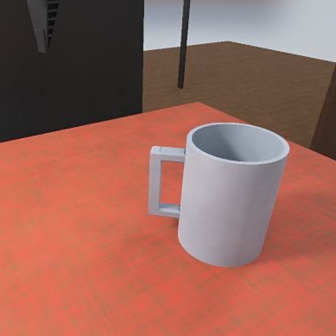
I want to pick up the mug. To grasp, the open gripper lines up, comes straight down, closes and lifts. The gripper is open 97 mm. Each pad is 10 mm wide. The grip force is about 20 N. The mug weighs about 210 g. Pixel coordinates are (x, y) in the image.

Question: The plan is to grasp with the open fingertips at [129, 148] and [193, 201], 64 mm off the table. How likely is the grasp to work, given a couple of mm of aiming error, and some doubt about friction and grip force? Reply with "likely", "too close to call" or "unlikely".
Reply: too close to call
